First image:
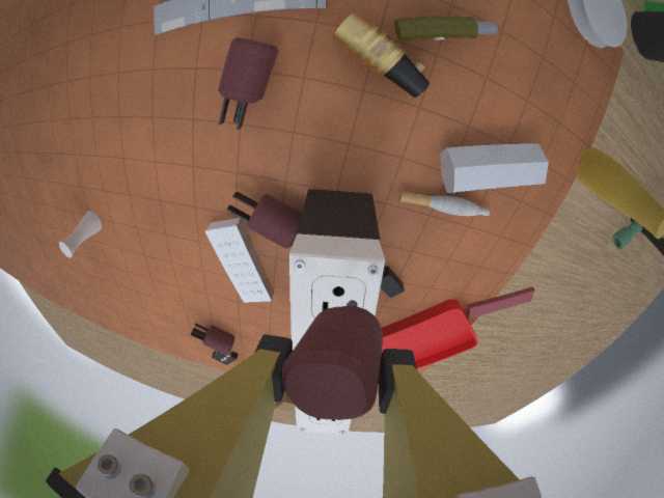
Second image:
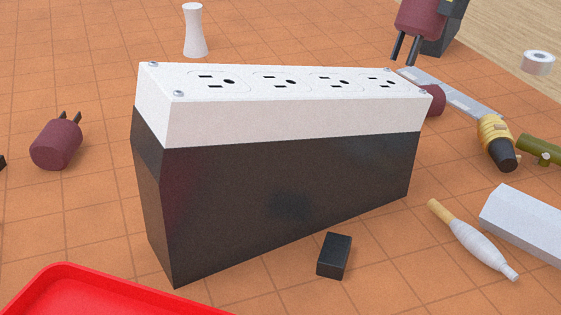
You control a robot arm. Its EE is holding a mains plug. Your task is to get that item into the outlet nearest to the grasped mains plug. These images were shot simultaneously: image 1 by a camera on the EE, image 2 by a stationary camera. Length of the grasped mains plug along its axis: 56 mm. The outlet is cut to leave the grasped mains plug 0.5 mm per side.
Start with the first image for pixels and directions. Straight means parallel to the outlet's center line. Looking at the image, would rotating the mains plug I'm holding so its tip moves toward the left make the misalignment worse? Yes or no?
No
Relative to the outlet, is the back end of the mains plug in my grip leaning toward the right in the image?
No
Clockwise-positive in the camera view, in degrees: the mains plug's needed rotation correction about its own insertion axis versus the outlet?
16°
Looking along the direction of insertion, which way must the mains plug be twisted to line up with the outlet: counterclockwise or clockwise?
clockwise
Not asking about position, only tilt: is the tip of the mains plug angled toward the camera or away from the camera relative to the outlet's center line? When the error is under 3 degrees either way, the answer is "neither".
away
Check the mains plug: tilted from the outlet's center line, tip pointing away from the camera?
yes
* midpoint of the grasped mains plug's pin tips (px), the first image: (354, 315)
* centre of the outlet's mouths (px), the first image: (337, 300)
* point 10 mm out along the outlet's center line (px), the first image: (337, 312)
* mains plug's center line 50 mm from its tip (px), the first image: (330, 381)
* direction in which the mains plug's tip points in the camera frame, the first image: [0.22, -0.18, 0.96]
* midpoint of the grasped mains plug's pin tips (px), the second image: (404, 64)
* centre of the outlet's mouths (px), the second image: (384, 82)
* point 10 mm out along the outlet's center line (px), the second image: (389, 68)
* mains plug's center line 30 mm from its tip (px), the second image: (421, 17)
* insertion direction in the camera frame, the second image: [-0.23, 0.85, 0.48]
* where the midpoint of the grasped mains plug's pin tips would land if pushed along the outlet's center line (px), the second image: (396, 87)
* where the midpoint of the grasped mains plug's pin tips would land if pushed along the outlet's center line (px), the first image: (353, 296)
